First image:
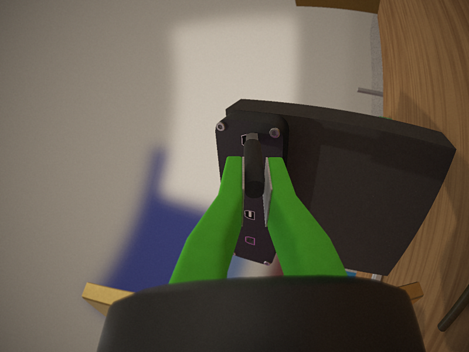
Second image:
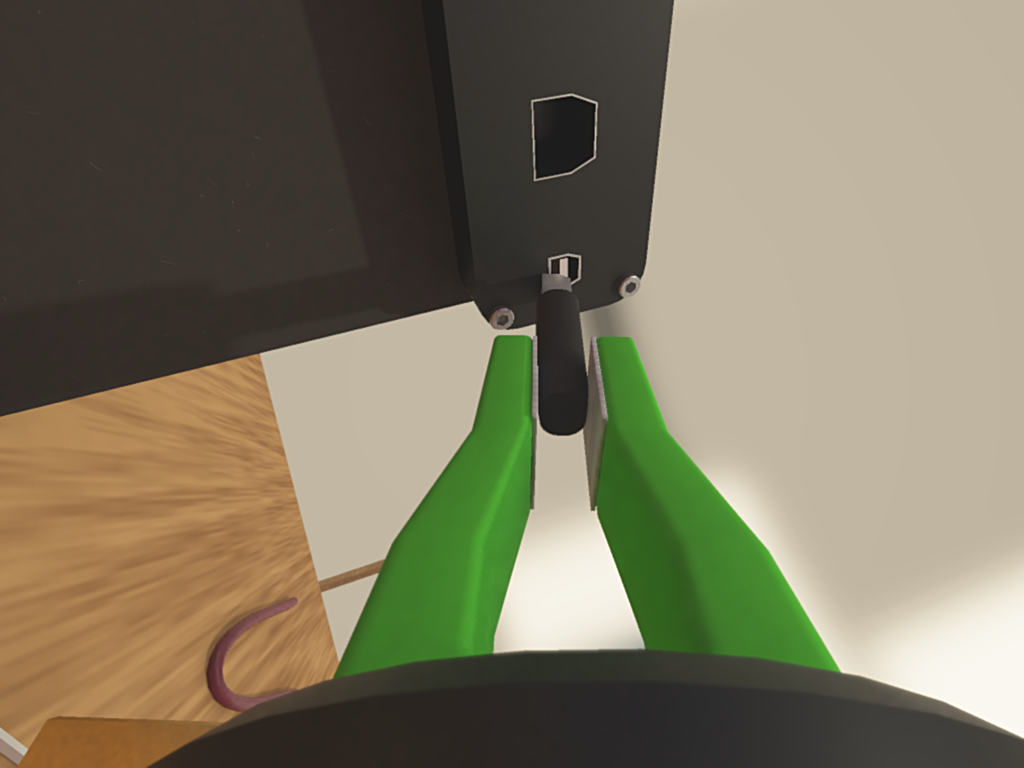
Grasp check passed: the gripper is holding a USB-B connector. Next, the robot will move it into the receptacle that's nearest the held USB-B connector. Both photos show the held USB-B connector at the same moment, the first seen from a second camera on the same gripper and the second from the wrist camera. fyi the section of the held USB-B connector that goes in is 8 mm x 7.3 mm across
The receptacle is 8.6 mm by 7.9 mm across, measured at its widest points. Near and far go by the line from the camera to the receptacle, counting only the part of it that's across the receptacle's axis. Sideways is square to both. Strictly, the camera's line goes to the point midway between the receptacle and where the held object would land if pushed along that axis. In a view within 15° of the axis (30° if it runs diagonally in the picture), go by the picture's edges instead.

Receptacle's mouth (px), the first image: (247, 140)
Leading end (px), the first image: (251, 138)
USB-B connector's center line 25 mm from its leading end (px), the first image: (252, 159)
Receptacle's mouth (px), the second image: (564, 271)
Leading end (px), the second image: (555, 287)
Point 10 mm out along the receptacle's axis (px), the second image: (581, 289)
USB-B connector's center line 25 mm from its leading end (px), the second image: (558, 339)
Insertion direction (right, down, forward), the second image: [-0.34, -0.60, 0.72]
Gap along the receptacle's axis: 2 mm
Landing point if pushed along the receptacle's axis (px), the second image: (553, 284)
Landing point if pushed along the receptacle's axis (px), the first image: (252, 137)

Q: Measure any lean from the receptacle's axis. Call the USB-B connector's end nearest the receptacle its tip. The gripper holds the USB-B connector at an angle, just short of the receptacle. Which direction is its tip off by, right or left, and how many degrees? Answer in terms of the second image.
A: Right, 16 degrees

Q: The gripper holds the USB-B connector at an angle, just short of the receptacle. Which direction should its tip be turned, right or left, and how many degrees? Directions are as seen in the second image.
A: Left, 16 degrees

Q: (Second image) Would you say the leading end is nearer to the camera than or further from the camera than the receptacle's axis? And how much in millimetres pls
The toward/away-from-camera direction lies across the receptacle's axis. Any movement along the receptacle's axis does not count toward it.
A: 1 mm further

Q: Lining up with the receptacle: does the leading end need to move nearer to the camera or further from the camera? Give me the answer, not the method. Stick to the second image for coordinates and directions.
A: Nearer

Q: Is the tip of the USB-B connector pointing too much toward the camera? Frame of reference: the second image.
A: No

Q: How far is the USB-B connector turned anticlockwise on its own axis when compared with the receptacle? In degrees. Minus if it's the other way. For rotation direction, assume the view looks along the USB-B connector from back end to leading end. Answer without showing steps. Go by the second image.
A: -4

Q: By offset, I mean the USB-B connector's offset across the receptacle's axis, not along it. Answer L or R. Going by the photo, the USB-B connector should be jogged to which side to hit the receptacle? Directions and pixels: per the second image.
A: R

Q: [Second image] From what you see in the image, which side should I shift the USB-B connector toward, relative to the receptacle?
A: The right
